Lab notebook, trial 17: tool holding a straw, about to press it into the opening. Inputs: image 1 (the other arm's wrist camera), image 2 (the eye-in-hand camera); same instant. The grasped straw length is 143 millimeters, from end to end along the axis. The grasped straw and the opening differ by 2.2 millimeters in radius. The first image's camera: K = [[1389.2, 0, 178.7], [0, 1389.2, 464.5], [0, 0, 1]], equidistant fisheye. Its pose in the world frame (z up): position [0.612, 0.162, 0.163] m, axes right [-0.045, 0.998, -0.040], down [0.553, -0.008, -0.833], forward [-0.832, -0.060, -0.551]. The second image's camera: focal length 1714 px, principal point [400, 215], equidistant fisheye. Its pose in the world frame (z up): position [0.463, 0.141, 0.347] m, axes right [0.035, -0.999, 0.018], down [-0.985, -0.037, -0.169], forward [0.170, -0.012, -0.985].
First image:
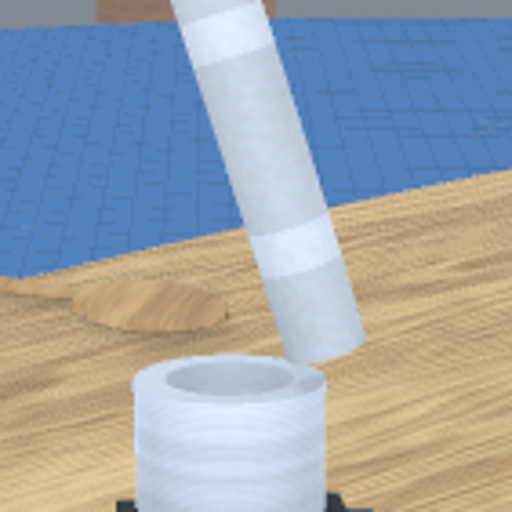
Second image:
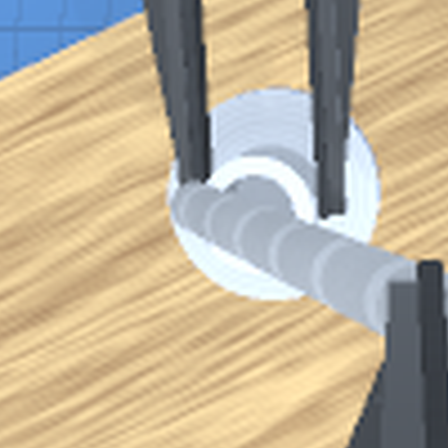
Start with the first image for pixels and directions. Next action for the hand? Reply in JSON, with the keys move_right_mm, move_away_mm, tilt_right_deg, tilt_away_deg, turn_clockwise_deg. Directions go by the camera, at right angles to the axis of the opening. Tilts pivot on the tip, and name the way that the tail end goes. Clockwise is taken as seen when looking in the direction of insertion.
{"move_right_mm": -8.6, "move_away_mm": 1.0, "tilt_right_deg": 17, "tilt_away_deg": 1, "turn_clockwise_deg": 0}
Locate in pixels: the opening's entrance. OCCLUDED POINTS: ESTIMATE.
[229, 377]
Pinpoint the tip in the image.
[327, 349]
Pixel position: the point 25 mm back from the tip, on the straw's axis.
[240, 74]
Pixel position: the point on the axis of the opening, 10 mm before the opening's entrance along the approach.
[228, 266]
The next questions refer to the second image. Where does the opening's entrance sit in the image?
[255, 214]
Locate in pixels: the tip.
[194, 206]
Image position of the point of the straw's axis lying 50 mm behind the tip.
[271, 241]
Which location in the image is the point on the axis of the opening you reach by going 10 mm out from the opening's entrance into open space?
[249, 221]
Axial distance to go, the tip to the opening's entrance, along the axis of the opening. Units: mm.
2.9 mm
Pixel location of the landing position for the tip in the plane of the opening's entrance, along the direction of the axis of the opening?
[197, 204]
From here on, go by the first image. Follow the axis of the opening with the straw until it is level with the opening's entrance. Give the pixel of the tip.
[326, 381]
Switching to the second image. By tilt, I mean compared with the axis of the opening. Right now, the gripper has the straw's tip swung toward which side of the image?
Left
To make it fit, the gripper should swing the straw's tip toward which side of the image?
Right
